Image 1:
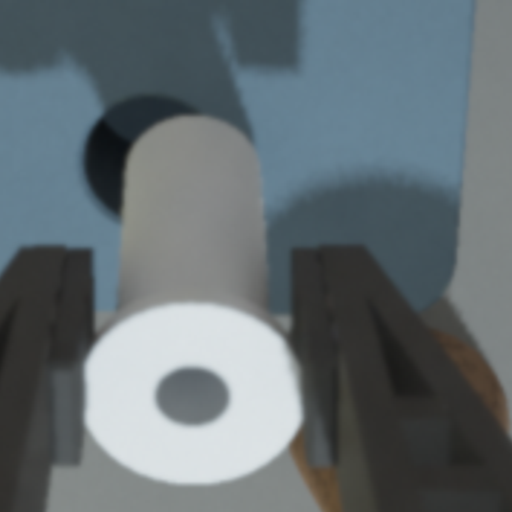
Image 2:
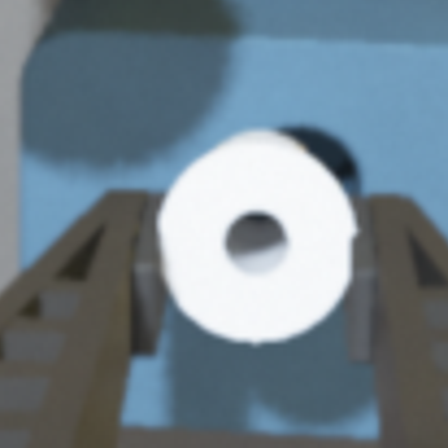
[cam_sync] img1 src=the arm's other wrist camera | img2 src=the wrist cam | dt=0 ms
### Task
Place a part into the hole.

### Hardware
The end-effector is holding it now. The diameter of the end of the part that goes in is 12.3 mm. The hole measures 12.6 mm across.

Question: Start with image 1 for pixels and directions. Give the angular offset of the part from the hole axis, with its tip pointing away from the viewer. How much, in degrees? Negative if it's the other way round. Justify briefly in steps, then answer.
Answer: If it were straight, the part would be seen about 21° from end-on
It's seen about 32° from end-on
Its rear end leans 32 - 21 = 11° away from the viewer, so its tip points toward the viewer
Answer: -11
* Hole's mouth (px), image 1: (149, 162)
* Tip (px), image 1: (193, 174)
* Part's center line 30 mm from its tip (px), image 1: (192, 389)
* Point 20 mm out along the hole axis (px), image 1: (144, 252)
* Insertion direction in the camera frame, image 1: [0.03, -0.27, 0.96]
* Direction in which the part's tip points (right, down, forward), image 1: [0.03, -0.44, 0.90]
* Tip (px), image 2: (260, 192)
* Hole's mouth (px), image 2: (299, 188)
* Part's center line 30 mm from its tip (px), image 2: (256, 241)
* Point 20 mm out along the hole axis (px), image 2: (299, 256)
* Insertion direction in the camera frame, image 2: [0.04, -0.35, 0.93]
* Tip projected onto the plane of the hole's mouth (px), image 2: (260, 185)
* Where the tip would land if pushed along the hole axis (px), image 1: (193, 165)
